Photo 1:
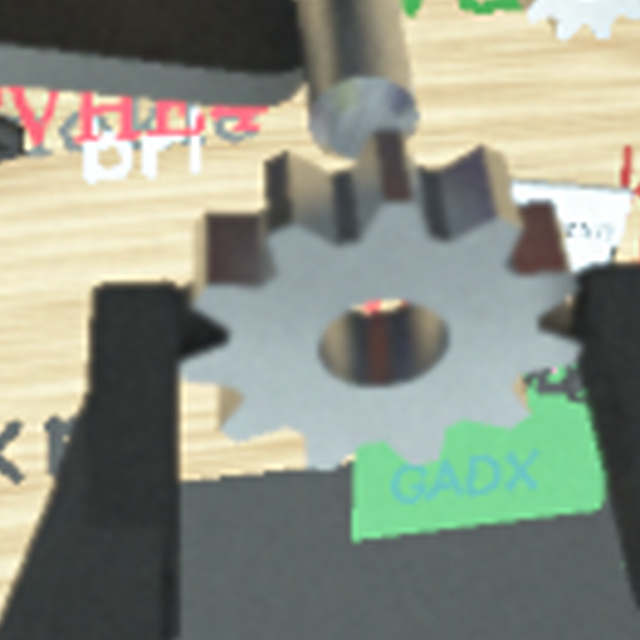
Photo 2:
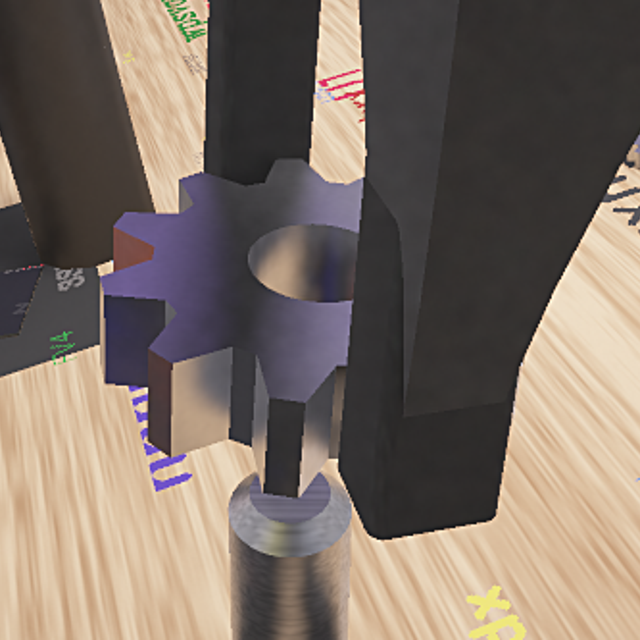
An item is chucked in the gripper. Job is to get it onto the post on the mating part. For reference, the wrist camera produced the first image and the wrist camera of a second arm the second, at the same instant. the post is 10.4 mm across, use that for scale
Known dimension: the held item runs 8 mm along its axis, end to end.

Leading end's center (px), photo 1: (374, 269)
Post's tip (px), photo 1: (365, 133)
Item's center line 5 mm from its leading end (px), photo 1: (380, 317)
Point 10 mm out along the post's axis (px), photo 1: (376, 212)
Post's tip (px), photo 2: (290, 491)
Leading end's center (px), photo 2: (312, 346)
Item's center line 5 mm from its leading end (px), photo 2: (316, 291)
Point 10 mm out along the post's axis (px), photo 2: (290, 395)
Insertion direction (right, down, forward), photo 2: [0.00, 0.91, 0.41]
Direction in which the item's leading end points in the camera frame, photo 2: [-0.06, 0.92, 0.39]
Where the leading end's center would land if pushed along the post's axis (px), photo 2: (310, 492)
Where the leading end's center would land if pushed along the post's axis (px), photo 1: (359, 147)
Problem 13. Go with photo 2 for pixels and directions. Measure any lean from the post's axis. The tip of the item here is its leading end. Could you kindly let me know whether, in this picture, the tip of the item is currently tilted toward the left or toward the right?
The tip is tilted toward the left.
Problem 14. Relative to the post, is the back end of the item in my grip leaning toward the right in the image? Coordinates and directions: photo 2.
Yes
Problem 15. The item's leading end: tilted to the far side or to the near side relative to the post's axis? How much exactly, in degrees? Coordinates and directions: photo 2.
1° to the near side
